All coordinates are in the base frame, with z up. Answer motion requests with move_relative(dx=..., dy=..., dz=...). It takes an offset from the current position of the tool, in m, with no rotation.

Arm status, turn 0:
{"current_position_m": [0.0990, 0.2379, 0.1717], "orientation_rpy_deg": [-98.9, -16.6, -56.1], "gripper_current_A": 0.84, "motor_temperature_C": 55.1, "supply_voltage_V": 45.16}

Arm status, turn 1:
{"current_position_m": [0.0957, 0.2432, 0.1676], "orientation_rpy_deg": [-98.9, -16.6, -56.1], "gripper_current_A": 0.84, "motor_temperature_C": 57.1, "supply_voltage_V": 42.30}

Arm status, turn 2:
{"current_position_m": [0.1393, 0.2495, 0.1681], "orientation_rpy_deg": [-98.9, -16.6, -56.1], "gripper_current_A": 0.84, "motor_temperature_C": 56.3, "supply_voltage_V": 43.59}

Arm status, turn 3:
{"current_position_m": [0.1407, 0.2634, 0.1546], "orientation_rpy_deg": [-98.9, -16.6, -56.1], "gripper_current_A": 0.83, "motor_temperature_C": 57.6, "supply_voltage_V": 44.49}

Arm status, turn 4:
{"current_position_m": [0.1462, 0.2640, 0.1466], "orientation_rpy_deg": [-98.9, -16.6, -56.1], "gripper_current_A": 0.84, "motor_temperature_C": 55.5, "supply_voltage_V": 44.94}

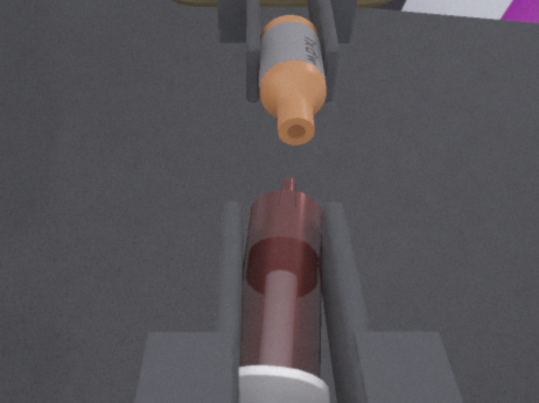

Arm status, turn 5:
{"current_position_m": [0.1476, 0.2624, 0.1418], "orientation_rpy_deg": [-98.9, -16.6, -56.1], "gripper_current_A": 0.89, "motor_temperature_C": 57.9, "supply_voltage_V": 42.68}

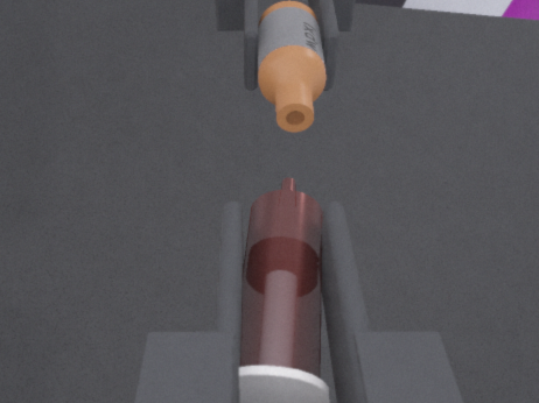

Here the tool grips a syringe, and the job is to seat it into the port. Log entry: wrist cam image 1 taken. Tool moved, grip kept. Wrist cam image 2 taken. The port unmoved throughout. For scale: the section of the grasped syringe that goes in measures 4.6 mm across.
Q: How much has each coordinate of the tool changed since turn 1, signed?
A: [0.0519, 0.0192, -0.0258]
